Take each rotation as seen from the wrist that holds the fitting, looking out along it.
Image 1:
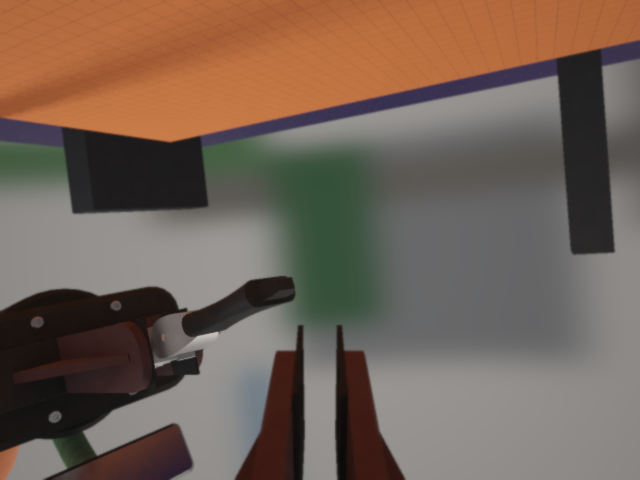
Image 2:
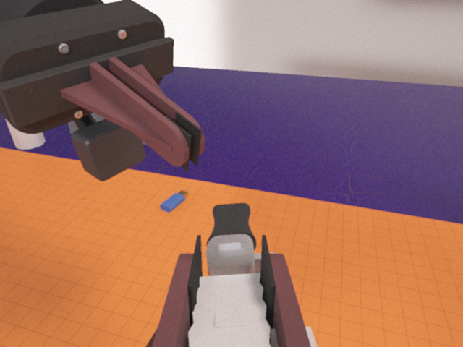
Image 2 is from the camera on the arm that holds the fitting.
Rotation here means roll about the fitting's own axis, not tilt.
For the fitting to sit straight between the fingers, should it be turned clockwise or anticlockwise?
clockwise
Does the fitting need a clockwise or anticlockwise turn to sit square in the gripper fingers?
clockwise
